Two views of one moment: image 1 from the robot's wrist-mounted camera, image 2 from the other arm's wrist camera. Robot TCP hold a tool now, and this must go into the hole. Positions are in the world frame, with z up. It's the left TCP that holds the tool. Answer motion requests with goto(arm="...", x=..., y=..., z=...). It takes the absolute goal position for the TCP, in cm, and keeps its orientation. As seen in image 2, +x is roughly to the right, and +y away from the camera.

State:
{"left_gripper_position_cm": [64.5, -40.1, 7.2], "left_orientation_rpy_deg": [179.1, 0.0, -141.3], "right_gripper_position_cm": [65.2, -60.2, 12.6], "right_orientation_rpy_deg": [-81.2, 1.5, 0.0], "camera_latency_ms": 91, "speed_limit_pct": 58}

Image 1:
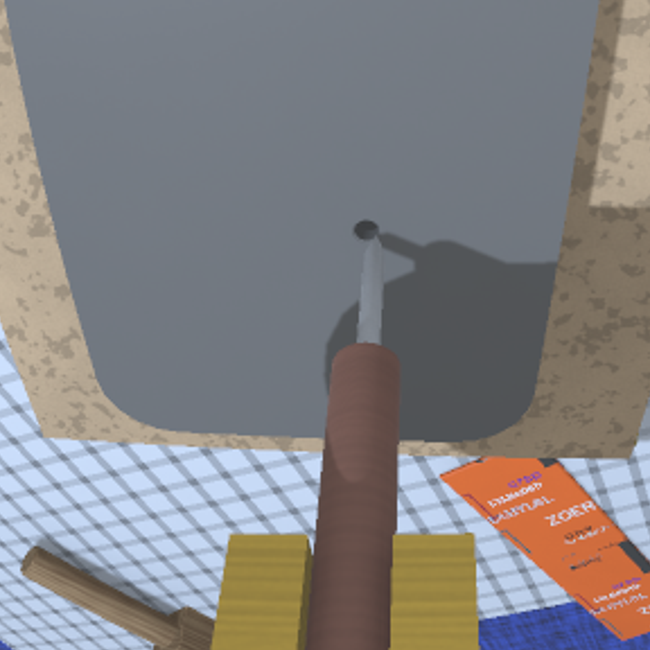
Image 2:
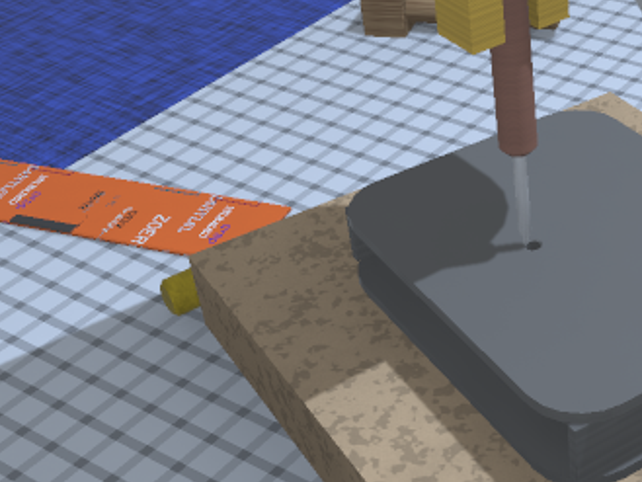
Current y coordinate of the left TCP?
-40.1

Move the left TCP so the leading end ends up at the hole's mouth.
goto(arm="left", x=64.7, y=-40.1, z=7.2)
